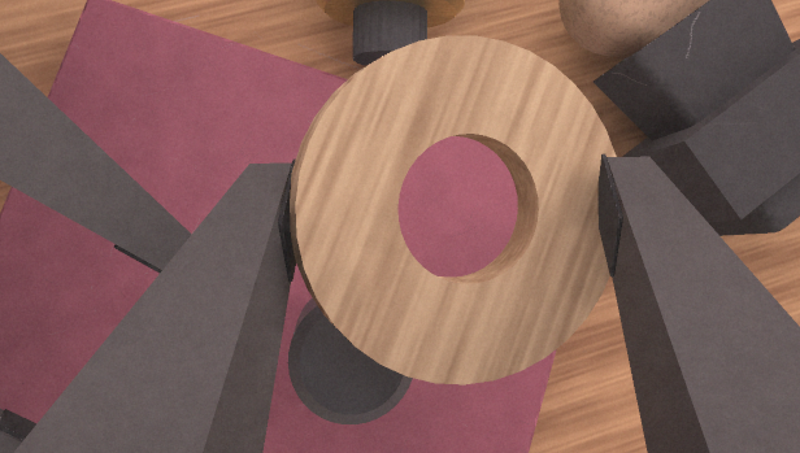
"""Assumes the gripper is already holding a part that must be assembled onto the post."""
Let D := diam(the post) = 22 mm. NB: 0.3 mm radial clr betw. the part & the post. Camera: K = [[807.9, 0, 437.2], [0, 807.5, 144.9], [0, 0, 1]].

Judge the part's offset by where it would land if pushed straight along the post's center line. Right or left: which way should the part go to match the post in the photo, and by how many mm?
Left, 14.8 mm
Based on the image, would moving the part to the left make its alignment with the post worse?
No
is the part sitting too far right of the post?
yes
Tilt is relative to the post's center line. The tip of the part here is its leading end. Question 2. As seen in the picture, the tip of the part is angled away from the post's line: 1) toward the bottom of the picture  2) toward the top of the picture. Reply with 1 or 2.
2
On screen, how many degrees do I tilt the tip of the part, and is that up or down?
5.9°, down
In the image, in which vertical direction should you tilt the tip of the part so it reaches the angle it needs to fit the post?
Down
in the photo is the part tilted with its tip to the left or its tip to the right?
left
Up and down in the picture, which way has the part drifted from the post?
Up
